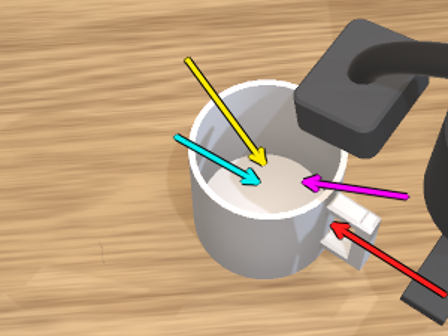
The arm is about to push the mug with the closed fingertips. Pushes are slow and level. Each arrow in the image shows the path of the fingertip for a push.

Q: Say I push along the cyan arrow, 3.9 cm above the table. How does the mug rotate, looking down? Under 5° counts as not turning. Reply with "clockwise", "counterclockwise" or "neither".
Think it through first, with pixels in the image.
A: The push goes from (176, 137) to (256, 181).
In the image, it goes mostly right.
The center of mass is at (273, 193).
The push's line passes through the center of mass.
Pushing right, through the center of mass, slides it with almost no turn.
Answer: neither
